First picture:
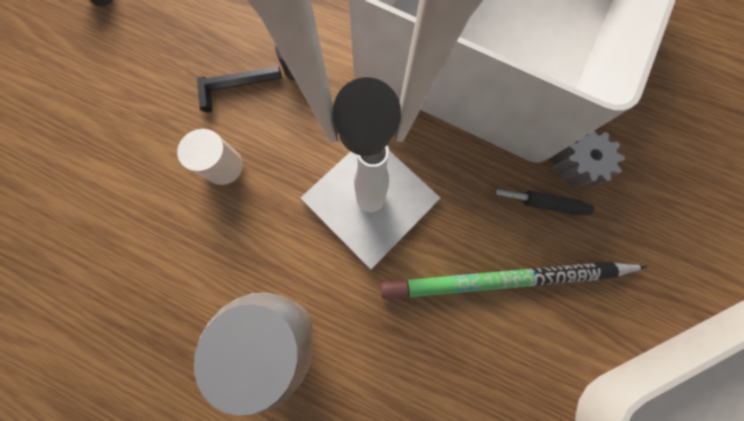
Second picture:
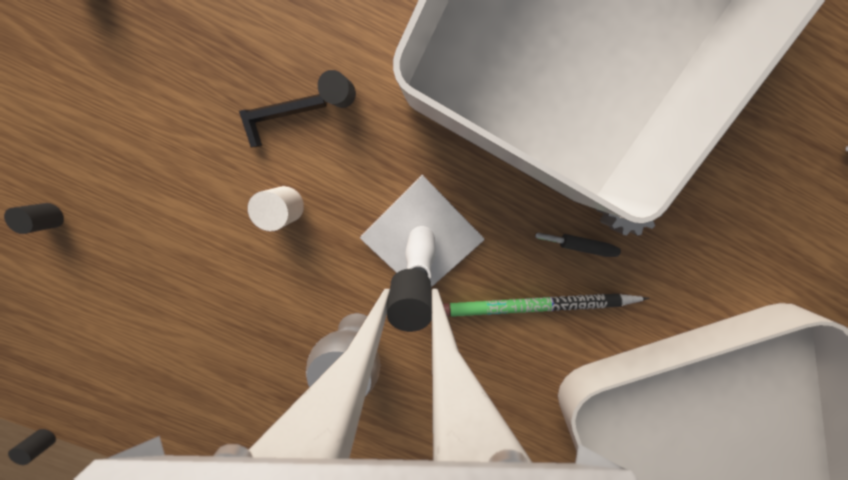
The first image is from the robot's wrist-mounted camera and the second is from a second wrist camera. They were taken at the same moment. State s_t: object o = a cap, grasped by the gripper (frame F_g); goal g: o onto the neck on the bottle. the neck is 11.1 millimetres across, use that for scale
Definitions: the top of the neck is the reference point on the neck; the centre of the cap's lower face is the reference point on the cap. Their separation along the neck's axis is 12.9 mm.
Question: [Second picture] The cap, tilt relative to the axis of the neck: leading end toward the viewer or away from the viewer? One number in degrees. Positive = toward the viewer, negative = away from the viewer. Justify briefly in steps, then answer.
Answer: Leading end at [410, 284]
10 mm back along its center line: [410, 301]
If it were straight, that would be at [409, 295]
The difference has a component of 6.6 px away from the viewer
At about 2.46 px/mm, that's 6.6 / 2.46 = 2.7 mm
Its rear end leans asin(2.7 / 10) = 16° that way, so its leading end points toward the viewer
=> 16

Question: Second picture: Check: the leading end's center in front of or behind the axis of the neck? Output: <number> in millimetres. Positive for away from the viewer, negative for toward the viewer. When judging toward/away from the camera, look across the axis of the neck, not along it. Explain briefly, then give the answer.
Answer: The second picture: leading end at [410, 284], neck at [418, 276]
The first picture: leading end at [365, 128], neck at [372, 152]
Let g be the gap along the axis, d the offset away from the second picture's camera, and s the offset to the right in the second picture
s ≈ -2.6 mm
In the second picture it looks 3.5 mm out along the axis: 0.38 g + 0.93 d + 0.02 s = 3.5
In the first picture it looks 6.6 mm out along the axis: 0.4 g - 0.91 d - 0.06 s = 6.6
Solving: g = 12.9 mm, d = -1.4 mm
=> -1.4

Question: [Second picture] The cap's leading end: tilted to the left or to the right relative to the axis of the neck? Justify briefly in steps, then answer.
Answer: Leading end at [410, 284]
10 mm back along its center line: [410, 301]
If it were straight, that would be at [409, 295]
The difference has a component of 1.7 px to the right
At about 2.7 px/mm, that's 1.7 / 2.7 = 0.6 mm
Its rear end leans asin(0.6 / 10) = 3° that way, so its leading end points to the left
=> Left
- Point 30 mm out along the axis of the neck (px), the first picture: [375, 99]
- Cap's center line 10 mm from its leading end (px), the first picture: [366, 120]
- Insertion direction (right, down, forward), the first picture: [-0.02, 0.21, 0.98]
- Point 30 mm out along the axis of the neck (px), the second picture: [415, 308]
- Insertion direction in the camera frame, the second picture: [0.02, -0.27, 0.96]
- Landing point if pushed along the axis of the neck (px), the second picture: [412, 272]
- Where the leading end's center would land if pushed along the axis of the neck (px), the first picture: [365, 147]

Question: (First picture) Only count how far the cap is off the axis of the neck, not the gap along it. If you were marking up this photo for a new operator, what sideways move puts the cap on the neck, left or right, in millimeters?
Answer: Right, 2.5 mm

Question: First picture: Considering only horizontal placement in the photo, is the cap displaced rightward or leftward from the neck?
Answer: It's displaced leftward.

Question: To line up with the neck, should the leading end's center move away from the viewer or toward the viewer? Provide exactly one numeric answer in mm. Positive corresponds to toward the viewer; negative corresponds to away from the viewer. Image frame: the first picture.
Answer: 1.6

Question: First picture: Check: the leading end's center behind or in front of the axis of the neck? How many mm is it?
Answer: 1.6 mm behind
